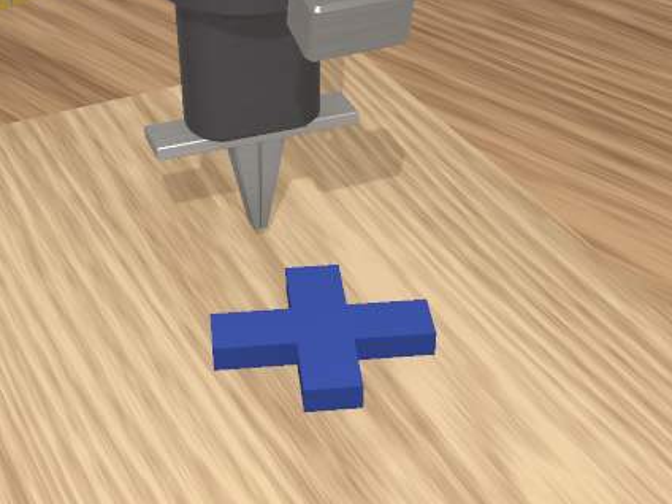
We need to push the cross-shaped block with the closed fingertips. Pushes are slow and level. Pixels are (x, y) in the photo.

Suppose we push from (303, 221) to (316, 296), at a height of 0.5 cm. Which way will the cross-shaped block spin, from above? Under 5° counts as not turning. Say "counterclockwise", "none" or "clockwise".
none

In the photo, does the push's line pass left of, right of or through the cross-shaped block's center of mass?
Through it

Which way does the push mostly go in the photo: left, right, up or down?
down
